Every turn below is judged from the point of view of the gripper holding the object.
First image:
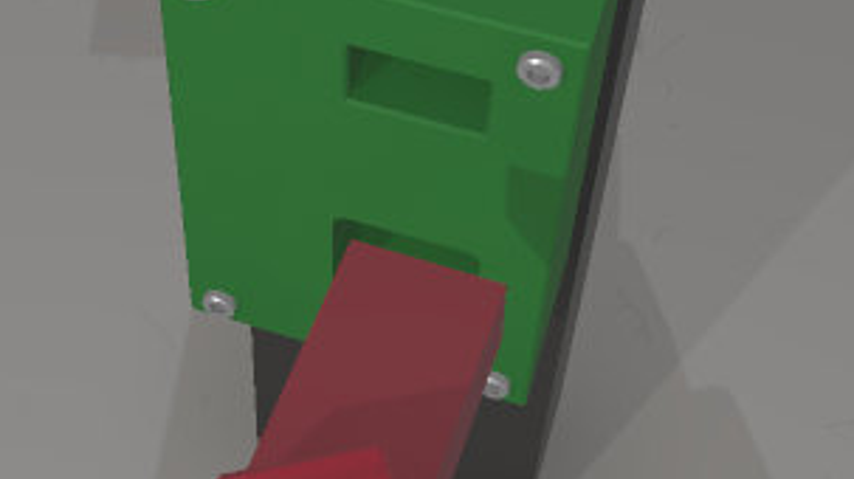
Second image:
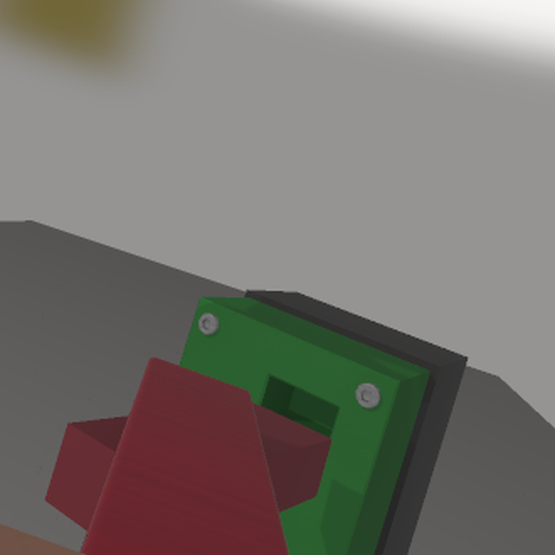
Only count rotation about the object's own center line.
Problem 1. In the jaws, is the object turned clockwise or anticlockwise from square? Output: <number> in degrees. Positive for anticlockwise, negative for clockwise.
4

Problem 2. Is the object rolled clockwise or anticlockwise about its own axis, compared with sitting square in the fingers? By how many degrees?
anticlockwise, 4 degrees

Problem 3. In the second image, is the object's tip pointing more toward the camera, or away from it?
away
